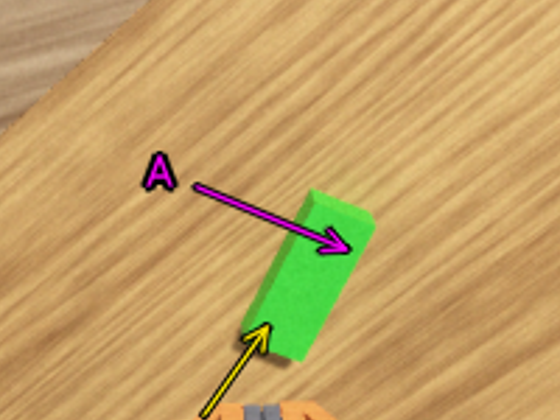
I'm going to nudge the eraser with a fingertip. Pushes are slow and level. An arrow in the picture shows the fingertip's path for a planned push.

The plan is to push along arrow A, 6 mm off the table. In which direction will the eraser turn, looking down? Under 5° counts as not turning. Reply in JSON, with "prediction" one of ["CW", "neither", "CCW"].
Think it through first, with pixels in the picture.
The push goes from (196, 186) to (345, 249).
In the picture, it goes mostly right.
The center of mass is at (306, 276).
The push's line passes above the center of mass.
Pushing right, above the center of mass, turns it clockwise.
Answer: {"prediction": "CW"}
